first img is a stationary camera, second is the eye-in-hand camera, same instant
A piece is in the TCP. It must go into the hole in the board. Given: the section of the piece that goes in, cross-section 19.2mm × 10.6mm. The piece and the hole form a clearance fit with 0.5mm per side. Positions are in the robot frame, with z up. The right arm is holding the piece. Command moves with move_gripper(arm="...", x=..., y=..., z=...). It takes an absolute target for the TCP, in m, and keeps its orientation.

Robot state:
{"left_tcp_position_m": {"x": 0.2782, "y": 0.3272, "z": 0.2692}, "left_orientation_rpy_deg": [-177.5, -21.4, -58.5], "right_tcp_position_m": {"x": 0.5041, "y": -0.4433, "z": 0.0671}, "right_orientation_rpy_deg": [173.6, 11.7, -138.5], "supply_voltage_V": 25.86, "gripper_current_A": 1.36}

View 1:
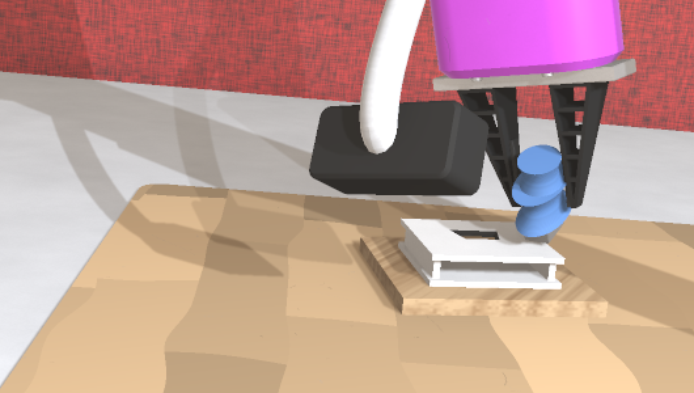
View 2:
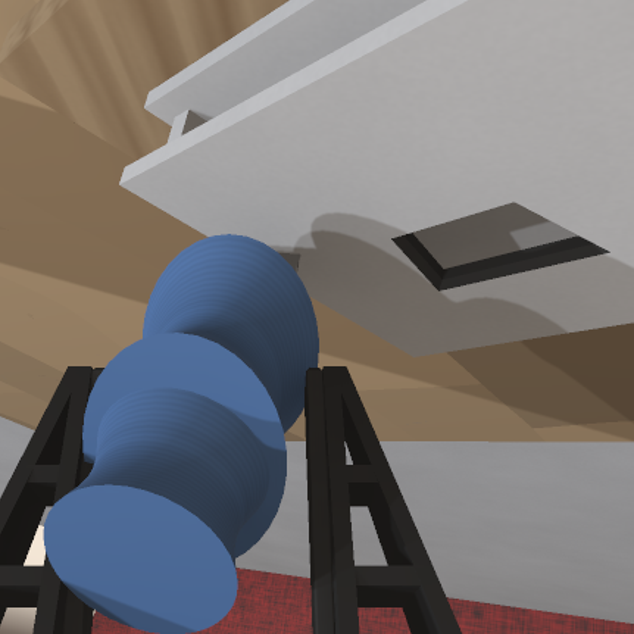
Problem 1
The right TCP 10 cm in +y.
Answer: move_gripper(arm="right", x=0.5041, y=-0.3433, z=0.0671)
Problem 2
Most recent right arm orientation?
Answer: [173.6, 11.7, -138.5]
